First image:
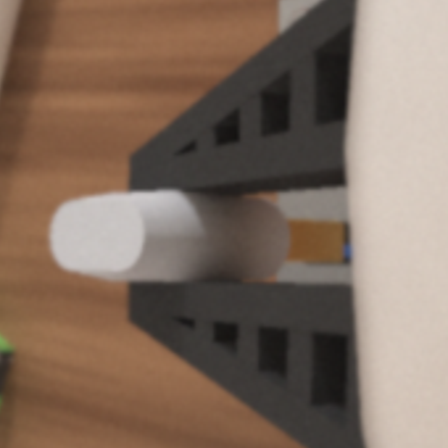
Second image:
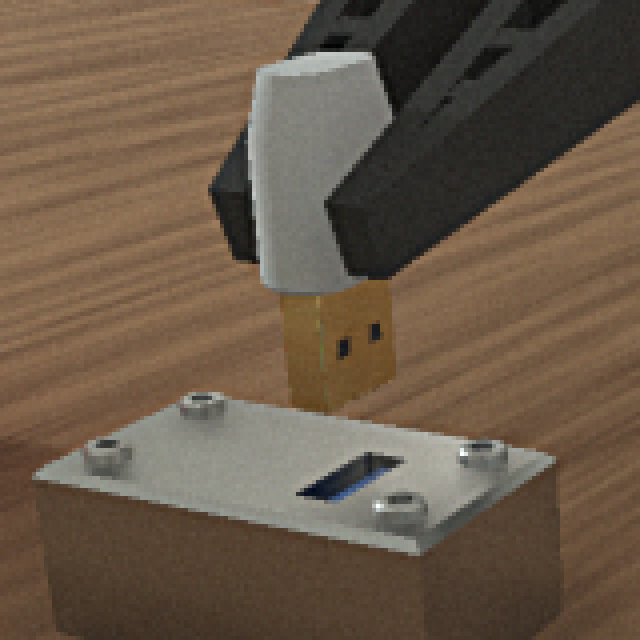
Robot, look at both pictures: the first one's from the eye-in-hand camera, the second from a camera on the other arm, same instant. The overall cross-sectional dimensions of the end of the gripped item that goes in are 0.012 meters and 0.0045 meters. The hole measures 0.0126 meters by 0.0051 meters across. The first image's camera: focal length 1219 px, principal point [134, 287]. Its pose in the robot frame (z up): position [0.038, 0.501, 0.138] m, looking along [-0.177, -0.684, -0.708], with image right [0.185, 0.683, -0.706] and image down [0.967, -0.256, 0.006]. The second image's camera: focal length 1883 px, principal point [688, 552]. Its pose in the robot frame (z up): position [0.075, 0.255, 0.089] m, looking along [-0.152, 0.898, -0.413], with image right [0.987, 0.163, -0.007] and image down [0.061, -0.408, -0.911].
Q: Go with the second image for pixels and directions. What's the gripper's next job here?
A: It's lined up and straight, so slide it straight in.
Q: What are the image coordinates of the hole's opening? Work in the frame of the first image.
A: [346, 242]
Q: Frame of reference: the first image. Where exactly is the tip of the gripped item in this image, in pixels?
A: [300, 242]
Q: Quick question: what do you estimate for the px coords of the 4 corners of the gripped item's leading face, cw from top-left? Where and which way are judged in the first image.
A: [259, 223], [345, 221], [344, 262], [258, 261]
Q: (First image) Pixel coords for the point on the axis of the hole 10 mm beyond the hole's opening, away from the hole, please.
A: [294, 241]
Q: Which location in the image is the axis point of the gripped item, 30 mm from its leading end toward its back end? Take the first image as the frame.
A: [108, 235]
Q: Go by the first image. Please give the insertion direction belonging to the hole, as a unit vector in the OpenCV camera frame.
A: [0.71, -0.01, 0.71]
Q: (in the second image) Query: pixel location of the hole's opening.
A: [351, 476]
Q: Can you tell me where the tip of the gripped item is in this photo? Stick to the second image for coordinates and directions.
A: [344, 393]
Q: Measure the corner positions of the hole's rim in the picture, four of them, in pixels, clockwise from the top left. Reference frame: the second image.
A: [293, 494], [366, 451], [408, 459], [336, 503]
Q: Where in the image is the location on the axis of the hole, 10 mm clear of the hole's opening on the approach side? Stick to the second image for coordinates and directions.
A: [343, 381]
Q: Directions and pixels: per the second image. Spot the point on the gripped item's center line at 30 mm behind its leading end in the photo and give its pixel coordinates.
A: [317, 81]
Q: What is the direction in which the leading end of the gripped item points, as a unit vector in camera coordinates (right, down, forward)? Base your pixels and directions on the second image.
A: [0.01, 0.91, 0.41]
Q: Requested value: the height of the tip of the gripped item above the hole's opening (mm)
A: 9 mm
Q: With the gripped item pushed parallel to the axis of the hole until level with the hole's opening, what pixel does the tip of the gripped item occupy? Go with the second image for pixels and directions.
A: [352, 477]
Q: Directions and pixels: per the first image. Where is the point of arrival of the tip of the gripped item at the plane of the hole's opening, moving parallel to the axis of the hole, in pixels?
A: [346, 243]
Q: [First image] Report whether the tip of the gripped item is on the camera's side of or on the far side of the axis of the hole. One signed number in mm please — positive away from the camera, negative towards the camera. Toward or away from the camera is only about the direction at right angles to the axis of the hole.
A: 0
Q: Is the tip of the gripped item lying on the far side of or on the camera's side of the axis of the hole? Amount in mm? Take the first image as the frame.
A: 0 mm
